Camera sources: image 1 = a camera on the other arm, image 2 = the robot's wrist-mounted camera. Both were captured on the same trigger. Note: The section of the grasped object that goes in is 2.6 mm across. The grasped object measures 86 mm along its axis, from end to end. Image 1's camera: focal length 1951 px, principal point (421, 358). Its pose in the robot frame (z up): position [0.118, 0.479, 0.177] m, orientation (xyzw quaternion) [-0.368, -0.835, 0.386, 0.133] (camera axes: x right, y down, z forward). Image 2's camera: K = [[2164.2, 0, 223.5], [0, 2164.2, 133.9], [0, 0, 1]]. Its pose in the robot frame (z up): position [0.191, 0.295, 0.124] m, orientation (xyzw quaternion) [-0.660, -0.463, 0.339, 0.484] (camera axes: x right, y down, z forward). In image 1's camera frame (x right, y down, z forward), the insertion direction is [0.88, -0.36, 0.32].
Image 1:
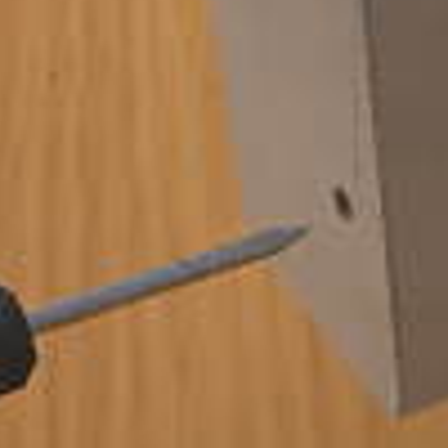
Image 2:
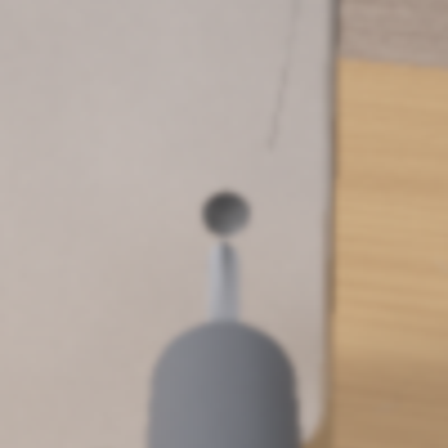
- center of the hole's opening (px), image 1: (344, 207)
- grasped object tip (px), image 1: (311, 228)
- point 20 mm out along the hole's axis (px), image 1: (163, 275)
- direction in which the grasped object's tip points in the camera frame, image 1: [0.90, -0.33, 0.29]
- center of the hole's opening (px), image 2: (226, 214)
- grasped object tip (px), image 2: (223, 242)
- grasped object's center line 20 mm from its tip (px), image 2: (223, 326)
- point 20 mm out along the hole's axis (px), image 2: (236, 295)
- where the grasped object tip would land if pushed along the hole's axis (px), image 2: (222, 227)
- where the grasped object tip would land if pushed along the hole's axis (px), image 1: (344, 216)
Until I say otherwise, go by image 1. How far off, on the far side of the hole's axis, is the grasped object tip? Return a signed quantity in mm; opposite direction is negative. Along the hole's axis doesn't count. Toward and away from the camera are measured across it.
1.1
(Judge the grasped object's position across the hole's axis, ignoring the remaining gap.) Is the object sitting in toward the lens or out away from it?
out
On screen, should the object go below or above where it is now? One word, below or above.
above
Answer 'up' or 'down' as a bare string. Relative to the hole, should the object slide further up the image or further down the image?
up
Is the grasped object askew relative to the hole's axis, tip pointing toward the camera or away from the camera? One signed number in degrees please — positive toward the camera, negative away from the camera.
2
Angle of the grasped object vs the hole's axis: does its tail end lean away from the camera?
yes
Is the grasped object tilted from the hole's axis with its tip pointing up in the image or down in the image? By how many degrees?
2° down
